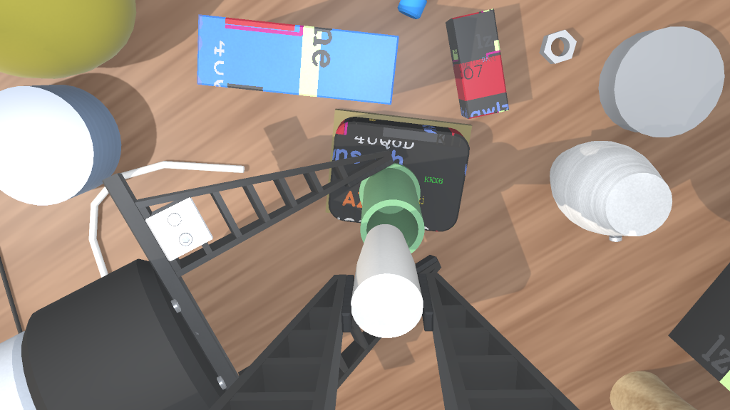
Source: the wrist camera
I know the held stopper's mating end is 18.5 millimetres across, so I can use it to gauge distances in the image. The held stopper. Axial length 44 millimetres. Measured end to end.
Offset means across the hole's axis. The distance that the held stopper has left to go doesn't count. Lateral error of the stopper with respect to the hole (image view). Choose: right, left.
Left

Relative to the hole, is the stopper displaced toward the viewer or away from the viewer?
Away from the viewer

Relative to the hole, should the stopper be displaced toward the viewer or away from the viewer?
Toward the viewer
